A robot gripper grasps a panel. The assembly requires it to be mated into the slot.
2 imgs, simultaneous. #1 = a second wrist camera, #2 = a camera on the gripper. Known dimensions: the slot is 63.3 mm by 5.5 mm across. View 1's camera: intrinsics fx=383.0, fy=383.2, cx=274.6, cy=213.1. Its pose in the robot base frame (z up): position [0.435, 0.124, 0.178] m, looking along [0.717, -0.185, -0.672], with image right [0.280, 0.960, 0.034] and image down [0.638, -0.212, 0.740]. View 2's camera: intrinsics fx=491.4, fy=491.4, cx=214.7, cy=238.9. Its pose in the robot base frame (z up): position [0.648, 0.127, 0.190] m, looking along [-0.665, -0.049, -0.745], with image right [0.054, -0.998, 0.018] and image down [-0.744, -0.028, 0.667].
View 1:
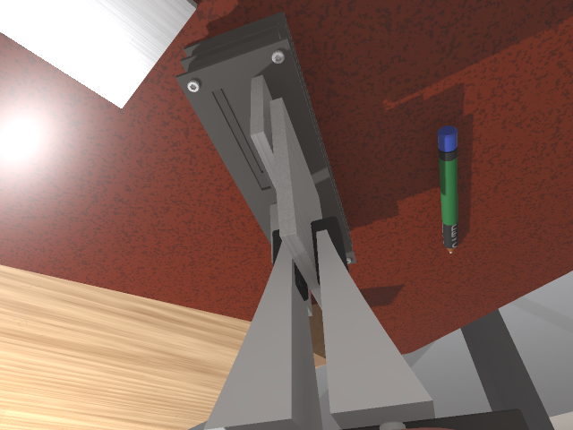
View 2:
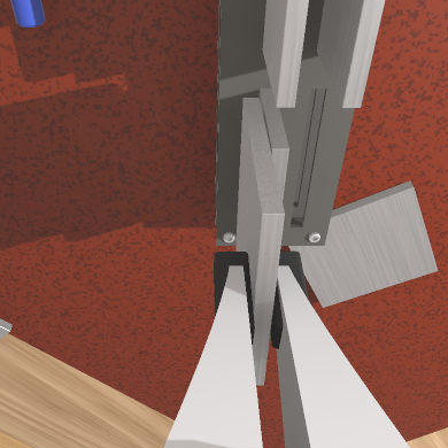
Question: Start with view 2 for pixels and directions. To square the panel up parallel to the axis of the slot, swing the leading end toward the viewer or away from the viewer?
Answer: toward
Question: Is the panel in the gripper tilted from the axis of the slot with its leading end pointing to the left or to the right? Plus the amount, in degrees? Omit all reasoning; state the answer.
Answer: 1° left
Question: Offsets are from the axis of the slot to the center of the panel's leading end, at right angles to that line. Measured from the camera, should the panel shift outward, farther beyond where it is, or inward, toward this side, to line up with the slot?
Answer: Outward
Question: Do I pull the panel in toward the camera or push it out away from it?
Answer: Push it out away from the camera, 9.1 mm.
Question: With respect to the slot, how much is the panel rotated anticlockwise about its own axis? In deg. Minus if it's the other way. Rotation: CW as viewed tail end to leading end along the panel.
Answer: 0
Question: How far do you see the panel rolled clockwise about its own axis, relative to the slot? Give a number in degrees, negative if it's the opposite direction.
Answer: 0
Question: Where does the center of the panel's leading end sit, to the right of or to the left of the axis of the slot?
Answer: left
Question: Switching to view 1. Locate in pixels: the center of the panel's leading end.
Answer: [297, 154]
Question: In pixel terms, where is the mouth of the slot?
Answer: [244, 145]
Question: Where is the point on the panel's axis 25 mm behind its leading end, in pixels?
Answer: [302, 196]
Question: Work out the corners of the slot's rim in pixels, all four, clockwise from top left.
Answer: [211, 91], [223, 87], [271, 188], [261, 190]
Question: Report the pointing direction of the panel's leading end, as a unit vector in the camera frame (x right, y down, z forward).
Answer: [-0.05, -0.78, 0.63]
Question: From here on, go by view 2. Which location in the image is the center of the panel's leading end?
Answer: [246, 180]
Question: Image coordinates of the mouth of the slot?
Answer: [306, 165]
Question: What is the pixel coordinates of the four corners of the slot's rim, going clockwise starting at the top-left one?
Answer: [311, 88], [326, 89], [302, 227], [290, 227]
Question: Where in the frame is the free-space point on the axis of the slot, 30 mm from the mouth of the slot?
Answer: [320, 214]
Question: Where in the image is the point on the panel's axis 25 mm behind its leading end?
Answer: [251, 221]
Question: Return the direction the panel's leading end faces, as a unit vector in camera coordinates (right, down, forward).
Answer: [-0.02, -0.62, 0.79]
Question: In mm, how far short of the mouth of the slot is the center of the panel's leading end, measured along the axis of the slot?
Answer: 14.1 mm
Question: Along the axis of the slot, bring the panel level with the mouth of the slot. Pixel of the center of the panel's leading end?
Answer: [243, 159]
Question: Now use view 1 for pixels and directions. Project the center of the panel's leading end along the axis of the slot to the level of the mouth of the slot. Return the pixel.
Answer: [295, 136]
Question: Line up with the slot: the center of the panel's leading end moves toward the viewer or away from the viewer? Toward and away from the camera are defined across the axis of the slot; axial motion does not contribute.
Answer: away
